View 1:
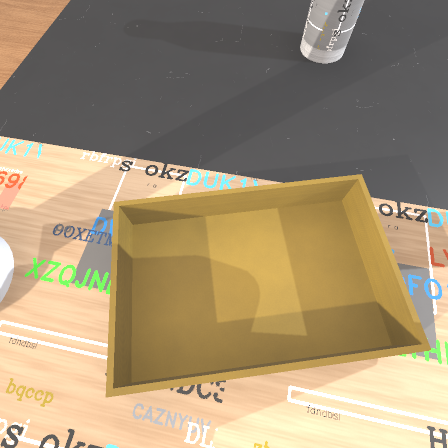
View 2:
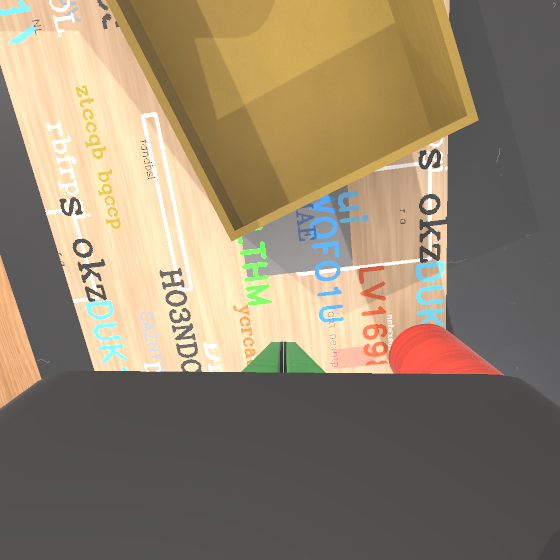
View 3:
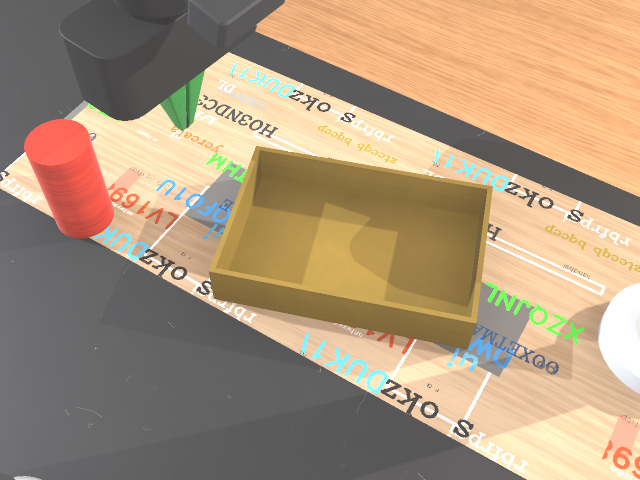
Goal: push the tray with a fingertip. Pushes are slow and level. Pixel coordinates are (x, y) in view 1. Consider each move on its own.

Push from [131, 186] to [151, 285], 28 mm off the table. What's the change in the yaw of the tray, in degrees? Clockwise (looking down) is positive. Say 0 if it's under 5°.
-27

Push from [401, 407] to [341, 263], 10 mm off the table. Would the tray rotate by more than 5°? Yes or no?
Yes

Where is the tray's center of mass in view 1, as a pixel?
[251, 276]

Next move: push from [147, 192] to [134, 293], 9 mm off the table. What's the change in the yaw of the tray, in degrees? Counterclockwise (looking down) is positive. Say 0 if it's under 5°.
29

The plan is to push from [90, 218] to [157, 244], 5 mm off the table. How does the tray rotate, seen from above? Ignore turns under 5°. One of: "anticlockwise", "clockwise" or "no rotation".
no rotation

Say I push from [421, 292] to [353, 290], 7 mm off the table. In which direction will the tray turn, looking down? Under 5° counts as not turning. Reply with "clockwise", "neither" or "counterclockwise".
neither
